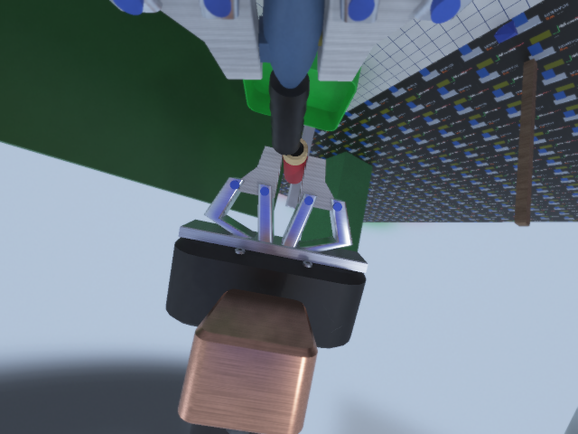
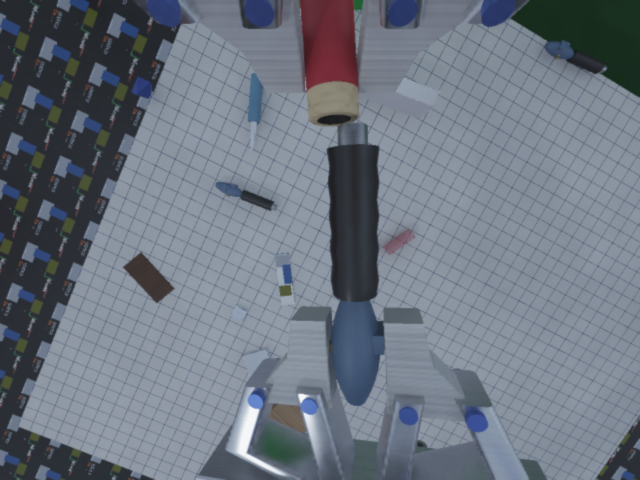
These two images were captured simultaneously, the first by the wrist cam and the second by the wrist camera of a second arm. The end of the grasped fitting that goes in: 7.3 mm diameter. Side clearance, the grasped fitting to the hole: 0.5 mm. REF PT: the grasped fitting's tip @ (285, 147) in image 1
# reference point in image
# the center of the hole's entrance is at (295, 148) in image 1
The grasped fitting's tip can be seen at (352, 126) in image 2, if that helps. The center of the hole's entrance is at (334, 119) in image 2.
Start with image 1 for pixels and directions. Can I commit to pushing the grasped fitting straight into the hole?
Not yet. Tilt the grasped fitting's tail end 2.7 deg left, pivoting on its leading end. Shift the grasped fitting 4.4 mm right and 0.6 mm away from the camera. Then guide it straight in.
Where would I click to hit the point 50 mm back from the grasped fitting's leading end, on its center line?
(291, 55)
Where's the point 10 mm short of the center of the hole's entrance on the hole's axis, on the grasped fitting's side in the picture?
(295, 138)
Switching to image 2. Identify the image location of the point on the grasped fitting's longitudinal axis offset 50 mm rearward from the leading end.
(355, 321)
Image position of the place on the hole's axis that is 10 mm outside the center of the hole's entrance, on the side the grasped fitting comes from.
(336, 162)
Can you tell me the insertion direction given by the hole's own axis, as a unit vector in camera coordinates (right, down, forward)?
[-0.07, -0.99, -0.13]
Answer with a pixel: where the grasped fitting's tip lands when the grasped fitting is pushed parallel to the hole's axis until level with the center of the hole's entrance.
(352, 116)
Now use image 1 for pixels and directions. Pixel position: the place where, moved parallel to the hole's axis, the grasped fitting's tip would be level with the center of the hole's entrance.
(285, 149)
